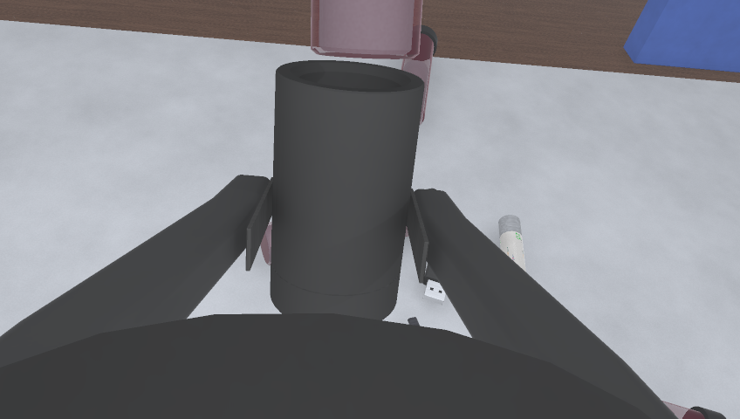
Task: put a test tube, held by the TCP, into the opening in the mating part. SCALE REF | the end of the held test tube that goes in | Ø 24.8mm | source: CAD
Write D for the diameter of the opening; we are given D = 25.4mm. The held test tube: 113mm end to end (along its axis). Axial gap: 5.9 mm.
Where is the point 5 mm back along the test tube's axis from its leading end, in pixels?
(365, 32)

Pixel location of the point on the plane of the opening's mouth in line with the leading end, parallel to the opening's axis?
(362, 81)

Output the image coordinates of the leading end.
(364, 55)

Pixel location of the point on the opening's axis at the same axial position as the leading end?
(352, 49)

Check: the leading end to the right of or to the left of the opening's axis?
right

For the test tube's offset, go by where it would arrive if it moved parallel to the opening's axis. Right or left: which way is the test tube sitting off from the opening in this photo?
right

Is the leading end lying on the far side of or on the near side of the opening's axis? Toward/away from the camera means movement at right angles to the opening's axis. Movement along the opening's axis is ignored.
near side

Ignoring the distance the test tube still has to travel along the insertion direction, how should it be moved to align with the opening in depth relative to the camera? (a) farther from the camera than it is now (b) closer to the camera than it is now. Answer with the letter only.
a

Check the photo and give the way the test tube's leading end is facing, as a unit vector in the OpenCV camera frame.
[-0.04, 0.95, 0.30]

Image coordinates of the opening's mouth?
(350, 74)

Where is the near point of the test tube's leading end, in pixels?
(364, 58)

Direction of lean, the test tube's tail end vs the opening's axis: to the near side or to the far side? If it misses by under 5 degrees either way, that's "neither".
far side

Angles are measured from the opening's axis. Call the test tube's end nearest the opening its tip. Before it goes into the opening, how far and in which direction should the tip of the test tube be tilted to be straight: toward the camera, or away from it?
6° away from the camera

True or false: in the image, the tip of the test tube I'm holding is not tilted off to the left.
True

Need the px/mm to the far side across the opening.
0.8
